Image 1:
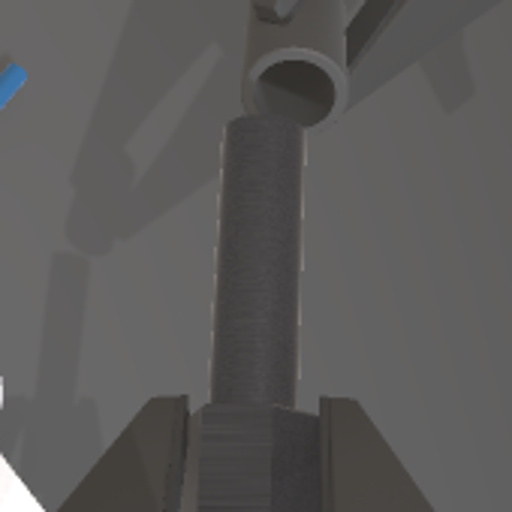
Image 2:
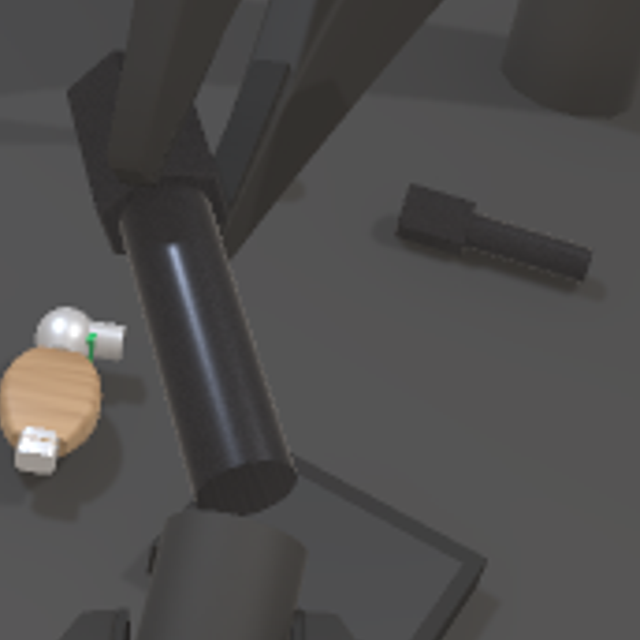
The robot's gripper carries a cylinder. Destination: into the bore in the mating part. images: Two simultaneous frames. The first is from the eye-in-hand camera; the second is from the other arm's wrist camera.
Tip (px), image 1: (264, 133)
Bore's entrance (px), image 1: (294, 95)
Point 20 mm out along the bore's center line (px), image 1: (292, 172)
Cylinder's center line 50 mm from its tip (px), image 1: (250, 465)
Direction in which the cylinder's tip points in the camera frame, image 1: [0.02, -0.92, 0.38]
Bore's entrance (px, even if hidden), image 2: (237, 535)
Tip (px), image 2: (246, 490)
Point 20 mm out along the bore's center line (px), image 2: (274, 375)
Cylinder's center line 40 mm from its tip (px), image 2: (170, 234)
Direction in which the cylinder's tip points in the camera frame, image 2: [0.26, 0.78, -0.57]
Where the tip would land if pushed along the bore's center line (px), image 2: (233, 546)
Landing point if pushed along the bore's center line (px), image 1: (265, 107)
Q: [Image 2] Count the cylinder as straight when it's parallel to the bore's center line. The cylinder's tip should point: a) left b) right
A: a
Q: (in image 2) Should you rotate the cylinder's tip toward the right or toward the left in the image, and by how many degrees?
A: Toward the left, 26°
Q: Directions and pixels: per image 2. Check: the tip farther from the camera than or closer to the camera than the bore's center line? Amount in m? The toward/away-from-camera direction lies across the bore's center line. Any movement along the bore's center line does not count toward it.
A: Farther, 0.0050 m
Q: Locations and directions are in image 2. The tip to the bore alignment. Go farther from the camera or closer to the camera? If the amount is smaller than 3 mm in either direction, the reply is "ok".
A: Closer
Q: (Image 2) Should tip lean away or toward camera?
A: away
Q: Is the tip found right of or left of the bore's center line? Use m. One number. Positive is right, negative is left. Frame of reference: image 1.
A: -0.0043
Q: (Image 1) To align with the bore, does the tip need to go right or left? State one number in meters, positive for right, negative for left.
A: 0.0043
